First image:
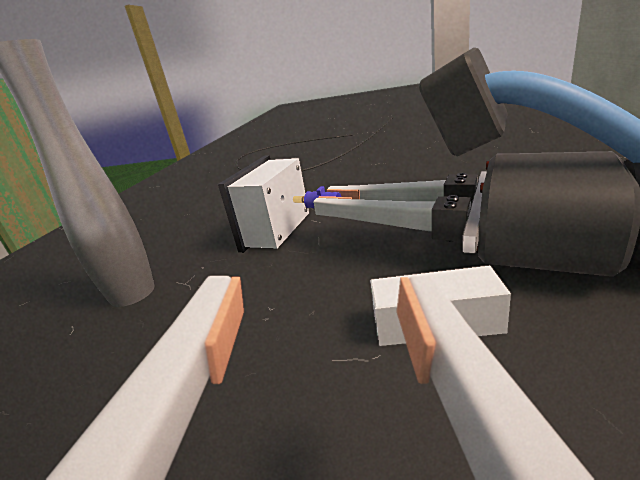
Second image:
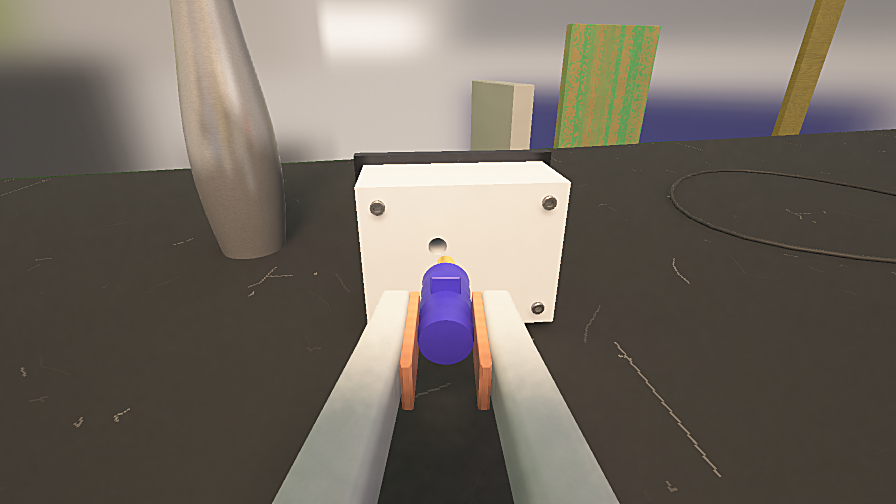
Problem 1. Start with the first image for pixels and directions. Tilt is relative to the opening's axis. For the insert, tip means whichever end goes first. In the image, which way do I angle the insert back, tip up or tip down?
Tip down
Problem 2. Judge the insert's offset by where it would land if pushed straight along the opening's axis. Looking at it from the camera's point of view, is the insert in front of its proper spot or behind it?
behind
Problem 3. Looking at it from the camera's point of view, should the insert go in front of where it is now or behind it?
front
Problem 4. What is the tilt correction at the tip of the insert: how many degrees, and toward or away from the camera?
4.6° toward the camera
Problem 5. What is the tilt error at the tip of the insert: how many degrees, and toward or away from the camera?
4.6° away from the camera
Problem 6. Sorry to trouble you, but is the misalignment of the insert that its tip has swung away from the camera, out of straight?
Yes
